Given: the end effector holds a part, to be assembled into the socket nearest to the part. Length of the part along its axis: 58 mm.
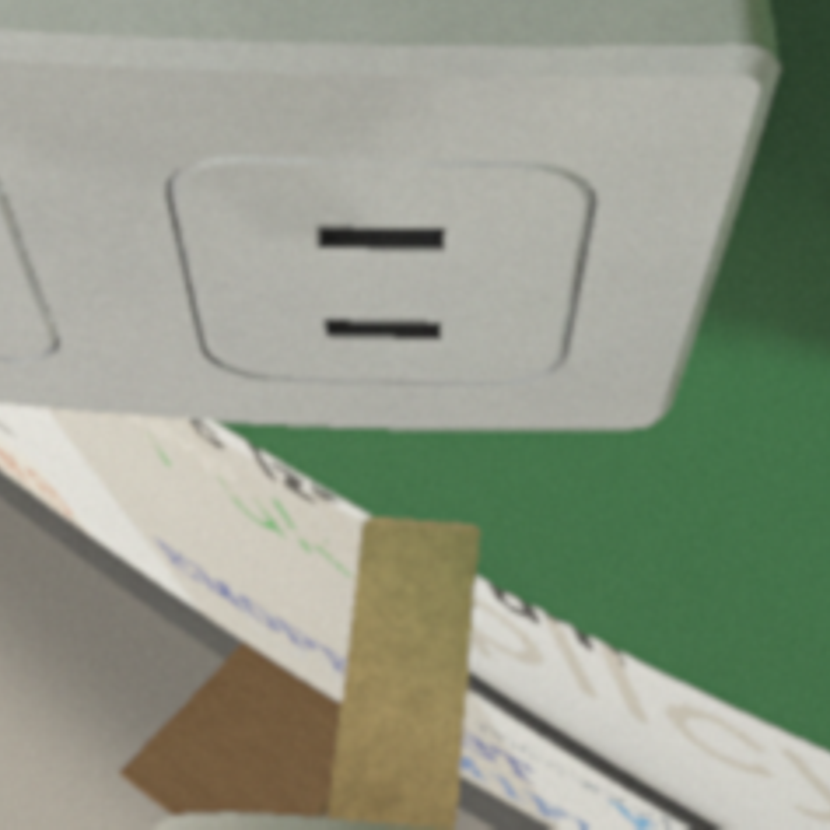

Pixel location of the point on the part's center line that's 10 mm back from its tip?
(400, 718)

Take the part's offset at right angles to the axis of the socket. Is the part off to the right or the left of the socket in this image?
The right

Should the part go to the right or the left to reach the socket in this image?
The left

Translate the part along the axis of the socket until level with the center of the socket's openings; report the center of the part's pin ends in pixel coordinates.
(423, 294)

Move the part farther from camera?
No

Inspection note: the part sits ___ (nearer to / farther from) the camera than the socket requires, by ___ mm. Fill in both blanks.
Farther from, 0.9 mm

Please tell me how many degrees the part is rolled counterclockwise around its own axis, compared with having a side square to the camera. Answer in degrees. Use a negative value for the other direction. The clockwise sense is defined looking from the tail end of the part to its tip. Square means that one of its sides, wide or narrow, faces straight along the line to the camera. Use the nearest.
-0.8

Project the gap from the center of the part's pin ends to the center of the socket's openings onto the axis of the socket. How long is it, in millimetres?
17.9 mm

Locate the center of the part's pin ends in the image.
(416, 557)

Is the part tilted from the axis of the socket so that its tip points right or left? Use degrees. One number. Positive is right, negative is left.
3.1

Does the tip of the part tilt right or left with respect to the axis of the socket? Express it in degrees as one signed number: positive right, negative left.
3.1

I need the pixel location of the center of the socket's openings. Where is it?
(382, 286)

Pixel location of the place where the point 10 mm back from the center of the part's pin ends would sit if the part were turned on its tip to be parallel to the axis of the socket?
(410, 718)

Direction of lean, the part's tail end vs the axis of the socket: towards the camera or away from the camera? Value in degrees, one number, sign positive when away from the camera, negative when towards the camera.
0.3
